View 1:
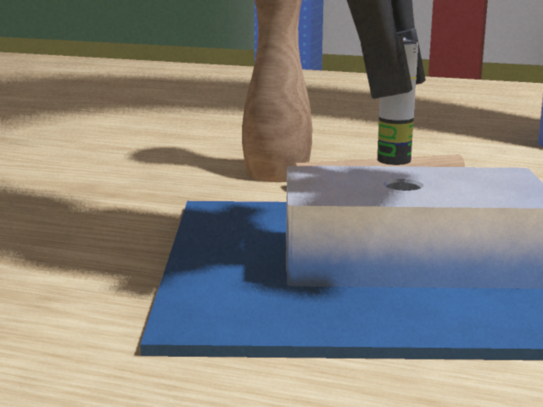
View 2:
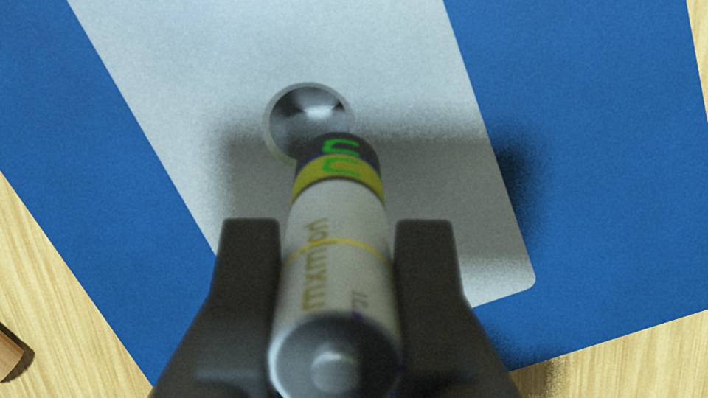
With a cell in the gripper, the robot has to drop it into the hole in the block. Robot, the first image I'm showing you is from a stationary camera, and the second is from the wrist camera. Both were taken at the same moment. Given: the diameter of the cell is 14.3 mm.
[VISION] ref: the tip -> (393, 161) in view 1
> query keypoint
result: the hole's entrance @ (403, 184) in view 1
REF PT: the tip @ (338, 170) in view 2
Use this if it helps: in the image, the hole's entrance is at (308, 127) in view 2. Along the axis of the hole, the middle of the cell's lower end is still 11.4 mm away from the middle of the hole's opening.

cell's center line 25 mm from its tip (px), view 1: (397, 102)
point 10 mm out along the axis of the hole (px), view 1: (404, 162)
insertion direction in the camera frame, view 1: [-0.01, 0.95, 0.32]
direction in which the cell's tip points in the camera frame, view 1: [-0.01, 0.95, 0.32]
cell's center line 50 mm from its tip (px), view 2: (336, 367)
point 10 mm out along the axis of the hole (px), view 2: (306, 148)
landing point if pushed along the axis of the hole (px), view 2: (338, 144)
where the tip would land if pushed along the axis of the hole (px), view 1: (392, 187)
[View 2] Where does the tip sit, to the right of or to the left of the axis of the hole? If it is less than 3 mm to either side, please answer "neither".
right
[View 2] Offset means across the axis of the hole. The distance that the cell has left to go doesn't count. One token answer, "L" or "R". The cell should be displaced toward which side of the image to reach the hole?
L
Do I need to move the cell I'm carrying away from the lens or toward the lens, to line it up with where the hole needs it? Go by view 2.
I need to move it toward the lens.
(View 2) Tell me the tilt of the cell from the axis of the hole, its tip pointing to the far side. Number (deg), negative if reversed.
0
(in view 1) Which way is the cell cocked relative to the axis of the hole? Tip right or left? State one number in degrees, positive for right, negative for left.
0
